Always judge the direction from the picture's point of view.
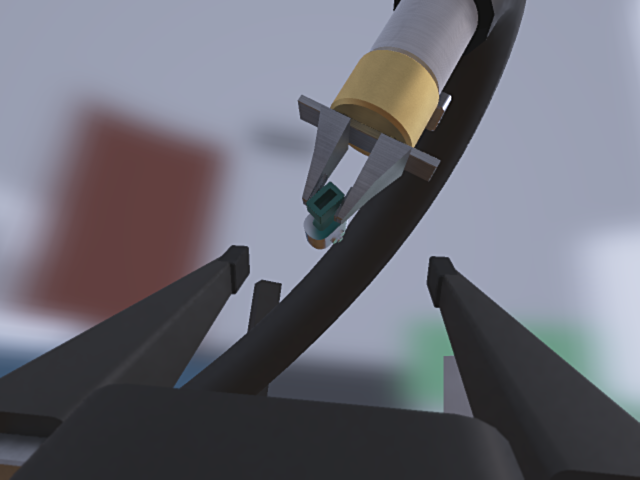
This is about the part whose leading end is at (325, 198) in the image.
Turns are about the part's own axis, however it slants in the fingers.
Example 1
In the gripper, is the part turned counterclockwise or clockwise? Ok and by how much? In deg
Clockwise, 16.8°
